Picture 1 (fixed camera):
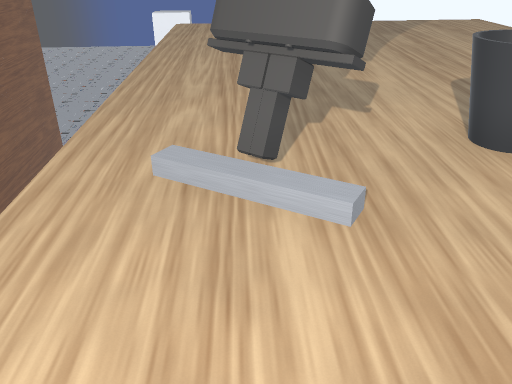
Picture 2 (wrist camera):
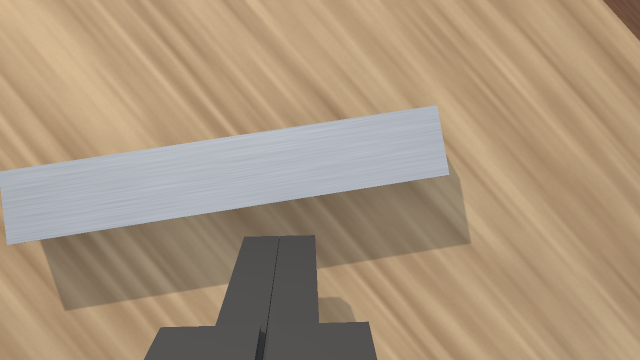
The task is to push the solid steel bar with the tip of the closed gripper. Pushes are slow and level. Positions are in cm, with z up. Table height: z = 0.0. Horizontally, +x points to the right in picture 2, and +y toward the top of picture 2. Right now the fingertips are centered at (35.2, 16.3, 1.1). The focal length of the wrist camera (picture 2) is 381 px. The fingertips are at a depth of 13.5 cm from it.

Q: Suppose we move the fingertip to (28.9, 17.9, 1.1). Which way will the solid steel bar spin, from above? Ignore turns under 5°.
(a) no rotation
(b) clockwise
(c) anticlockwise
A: b

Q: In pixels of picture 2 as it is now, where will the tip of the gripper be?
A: (102, 211)

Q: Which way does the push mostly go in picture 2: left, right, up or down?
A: left

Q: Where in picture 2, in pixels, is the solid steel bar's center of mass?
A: (232, 174)
